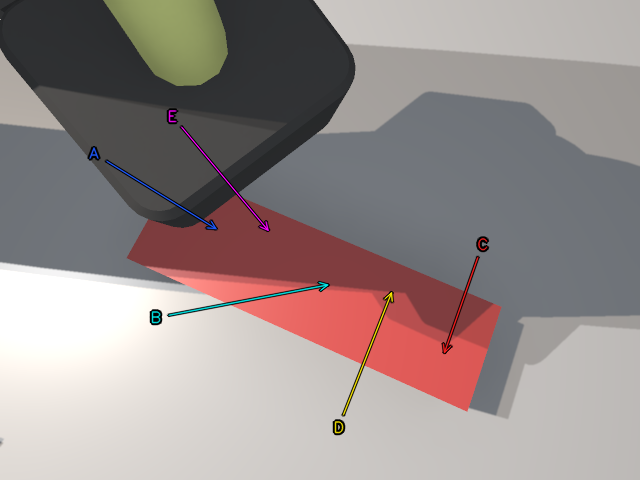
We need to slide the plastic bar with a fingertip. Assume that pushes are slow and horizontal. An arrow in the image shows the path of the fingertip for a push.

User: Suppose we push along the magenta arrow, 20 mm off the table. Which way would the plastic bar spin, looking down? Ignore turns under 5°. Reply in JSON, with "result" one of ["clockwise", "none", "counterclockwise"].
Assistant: {"result": "counterclockwise"}
